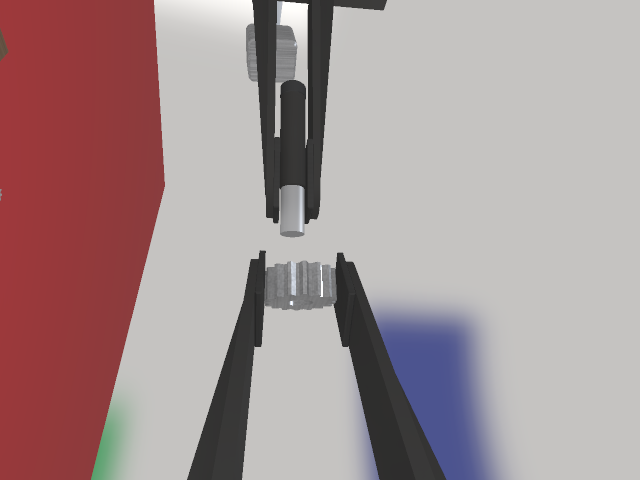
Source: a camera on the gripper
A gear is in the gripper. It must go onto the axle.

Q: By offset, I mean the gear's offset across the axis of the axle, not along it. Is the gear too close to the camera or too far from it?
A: Too far
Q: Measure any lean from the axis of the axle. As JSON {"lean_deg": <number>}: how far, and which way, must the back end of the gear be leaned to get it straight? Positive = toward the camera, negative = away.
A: {"lean_deg": -8}
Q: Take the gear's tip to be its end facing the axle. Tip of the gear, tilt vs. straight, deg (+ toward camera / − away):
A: -8°
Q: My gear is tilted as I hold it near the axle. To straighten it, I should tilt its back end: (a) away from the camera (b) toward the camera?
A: a
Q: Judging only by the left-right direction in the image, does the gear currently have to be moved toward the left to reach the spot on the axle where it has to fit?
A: Yes
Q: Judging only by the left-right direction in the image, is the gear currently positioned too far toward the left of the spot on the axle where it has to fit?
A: No
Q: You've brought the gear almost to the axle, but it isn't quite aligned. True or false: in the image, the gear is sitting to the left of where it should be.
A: False
